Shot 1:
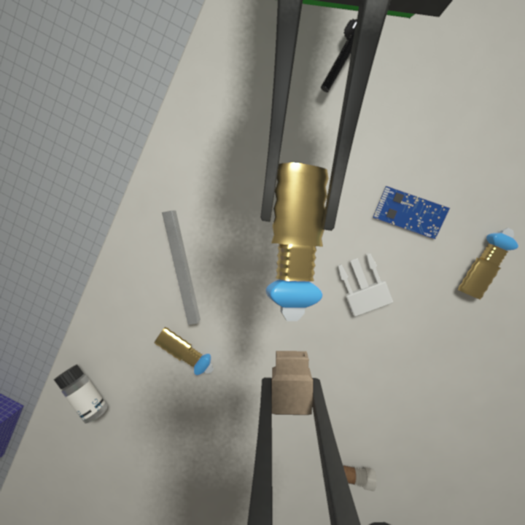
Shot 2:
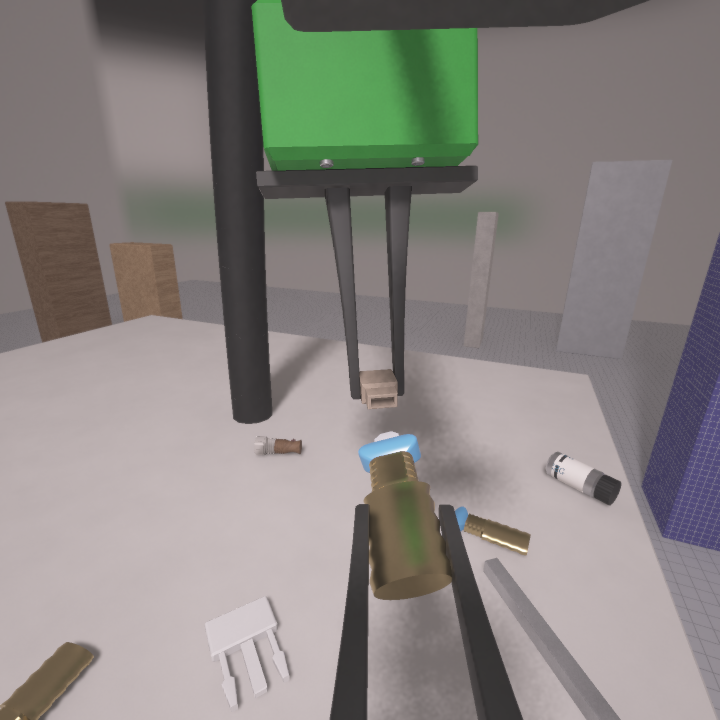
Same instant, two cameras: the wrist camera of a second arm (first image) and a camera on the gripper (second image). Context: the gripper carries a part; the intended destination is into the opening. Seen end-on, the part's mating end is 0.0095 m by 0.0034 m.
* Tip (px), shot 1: (291, 320)
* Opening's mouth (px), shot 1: (291, 354)
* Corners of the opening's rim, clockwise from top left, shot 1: (279, 351), (304, 352), (305, 356), (279, 356)
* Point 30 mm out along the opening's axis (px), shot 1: (293, 279)
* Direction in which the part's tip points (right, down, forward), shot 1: [-0.07, 1.00, 0.06]
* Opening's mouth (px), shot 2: (382, 401)
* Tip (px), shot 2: (386, 434)
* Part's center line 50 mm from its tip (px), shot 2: (405, 543)
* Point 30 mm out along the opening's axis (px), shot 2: (397, 442)
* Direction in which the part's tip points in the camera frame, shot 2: [-0.05, -0.46, 0.89]
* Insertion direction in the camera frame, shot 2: [-0.11, -0.36, 0.93]
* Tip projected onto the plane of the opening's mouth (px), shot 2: (382, 421)
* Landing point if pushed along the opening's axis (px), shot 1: (291, 344)

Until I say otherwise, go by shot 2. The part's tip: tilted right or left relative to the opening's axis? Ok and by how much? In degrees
Right, 5.2°

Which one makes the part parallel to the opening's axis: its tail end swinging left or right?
Right

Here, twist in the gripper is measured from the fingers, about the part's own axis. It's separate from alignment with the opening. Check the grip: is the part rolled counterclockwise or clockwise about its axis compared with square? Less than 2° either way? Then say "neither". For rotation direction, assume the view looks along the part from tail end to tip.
Counterclockwise

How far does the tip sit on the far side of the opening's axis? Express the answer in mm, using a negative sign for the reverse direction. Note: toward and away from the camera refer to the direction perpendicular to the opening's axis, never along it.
8.6

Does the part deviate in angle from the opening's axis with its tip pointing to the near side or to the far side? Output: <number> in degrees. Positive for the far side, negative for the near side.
-4.4

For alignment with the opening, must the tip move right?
Yes

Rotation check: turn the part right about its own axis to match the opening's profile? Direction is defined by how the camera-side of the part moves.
Yes

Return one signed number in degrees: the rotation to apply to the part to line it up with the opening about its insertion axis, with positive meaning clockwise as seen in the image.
14.1

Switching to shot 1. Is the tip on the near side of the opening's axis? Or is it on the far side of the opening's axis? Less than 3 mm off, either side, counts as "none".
Far side
